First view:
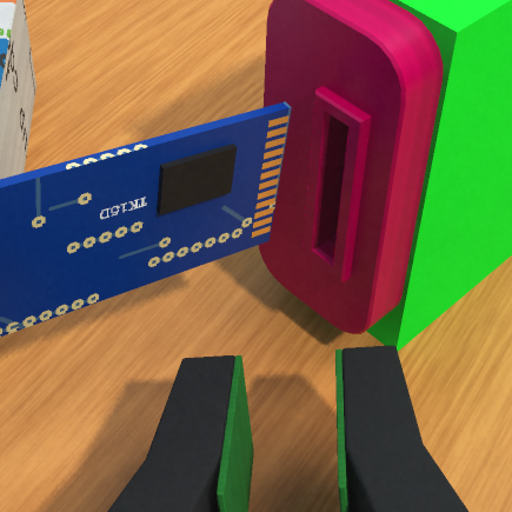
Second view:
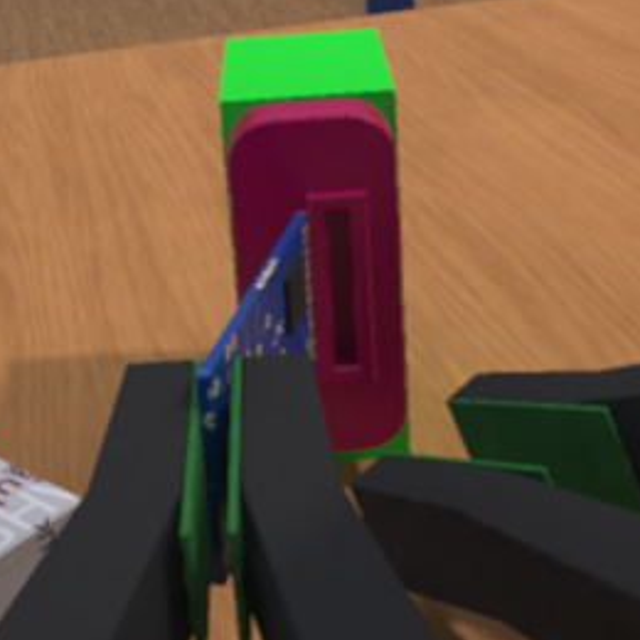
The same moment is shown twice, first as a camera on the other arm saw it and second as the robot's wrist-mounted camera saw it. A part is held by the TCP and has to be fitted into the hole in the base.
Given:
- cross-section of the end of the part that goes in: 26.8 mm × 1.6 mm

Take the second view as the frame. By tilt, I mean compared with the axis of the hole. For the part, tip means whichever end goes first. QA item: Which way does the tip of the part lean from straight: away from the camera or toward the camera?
The tip leans 6.9° away from the camera.
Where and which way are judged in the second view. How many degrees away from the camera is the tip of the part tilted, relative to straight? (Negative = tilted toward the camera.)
6.9°
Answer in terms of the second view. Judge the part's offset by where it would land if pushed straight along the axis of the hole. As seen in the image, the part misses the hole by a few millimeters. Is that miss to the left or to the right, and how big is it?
To the left, 6.0 mm
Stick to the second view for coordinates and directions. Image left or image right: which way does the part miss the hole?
Image left
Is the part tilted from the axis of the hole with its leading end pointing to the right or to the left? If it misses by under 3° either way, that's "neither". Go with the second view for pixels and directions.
Right
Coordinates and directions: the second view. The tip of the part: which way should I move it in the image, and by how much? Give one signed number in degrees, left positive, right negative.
10.7°
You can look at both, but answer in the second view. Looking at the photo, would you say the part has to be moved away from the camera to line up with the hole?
Yes
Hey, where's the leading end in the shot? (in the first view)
(277, 174)
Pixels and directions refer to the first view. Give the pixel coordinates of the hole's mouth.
(328, 192)
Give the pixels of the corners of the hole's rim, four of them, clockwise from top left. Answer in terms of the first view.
(326, 116), (345, 128), (330, 261), (314, 249)
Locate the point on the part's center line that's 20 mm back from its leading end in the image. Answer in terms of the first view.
(166, 209)
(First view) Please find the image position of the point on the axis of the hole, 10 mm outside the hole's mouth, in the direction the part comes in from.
(284, 222)
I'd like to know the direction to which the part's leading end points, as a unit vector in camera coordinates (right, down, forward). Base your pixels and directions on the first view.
[0.80, -0.27, 0.53]
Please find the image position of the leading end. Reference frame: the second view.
(306, 291)
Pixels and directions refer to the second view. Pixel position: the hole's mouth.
(342, 291)
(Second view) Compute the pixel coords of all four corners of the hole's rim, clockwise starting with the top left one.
(326, 213), (349, 211), (358, 366), (336, 368)
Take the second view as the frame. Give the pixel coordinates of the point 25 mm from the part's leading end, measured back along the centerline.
(277, 349)
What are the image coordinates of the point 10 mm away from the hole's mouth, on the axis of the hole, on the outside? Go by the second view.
(346, 318)
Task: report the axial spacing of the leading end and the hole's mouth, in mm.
5.6
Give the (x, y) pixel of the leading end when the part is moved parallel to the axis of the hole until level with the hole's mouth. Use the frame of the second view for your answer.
(305, 276)
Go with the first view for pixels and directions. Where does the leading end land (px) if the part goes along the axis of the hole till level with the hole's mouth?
(302, 158)
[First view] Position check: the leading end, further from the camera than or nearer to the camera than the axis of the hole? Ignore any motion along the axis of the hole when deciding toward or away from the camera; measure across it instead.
Further
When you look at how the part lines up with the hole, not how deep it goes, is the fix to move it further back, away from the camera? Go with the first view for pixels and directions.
No
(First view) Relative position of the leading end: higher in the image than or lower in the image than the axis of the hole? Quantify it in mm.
6.8 mm higher
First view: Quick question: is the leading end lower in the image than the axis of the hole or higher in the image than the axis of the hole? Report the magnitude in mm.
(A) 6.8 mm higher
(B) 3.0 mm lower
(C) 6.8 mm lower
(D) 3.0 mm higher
A
